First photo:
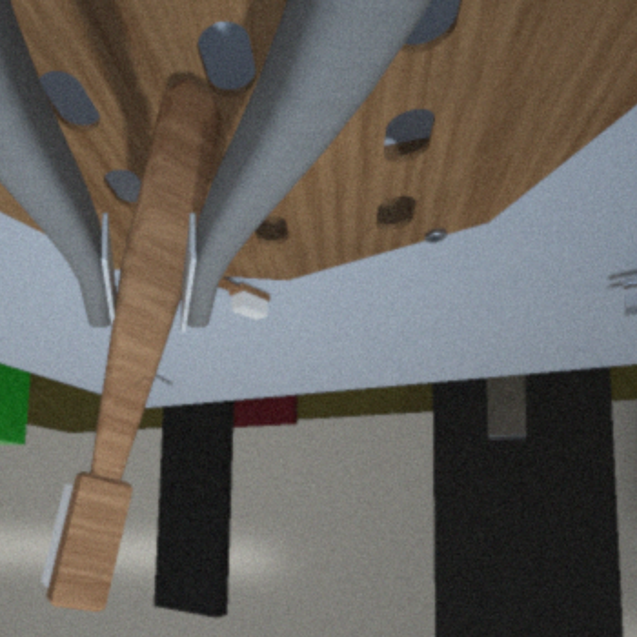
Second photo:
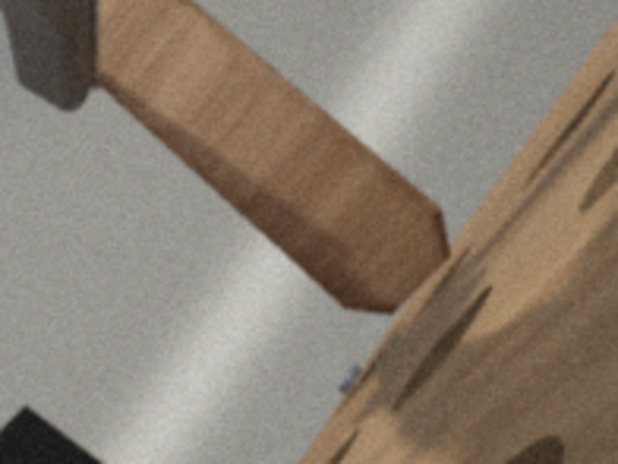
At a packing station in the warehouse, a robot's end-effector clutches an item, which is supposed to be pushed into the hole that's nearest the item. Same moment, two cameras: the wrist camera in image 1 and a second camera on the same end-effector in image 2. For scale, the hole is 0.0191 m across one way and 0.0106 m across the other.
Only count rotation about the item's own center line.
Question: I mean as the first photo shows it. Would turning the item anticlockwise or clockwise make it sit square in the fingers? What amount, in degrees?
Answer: 26 degrees anticlockwise
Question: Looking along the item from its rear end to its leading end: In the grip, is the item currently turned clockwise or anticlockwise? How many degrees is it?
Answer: 26 degrees clockwise
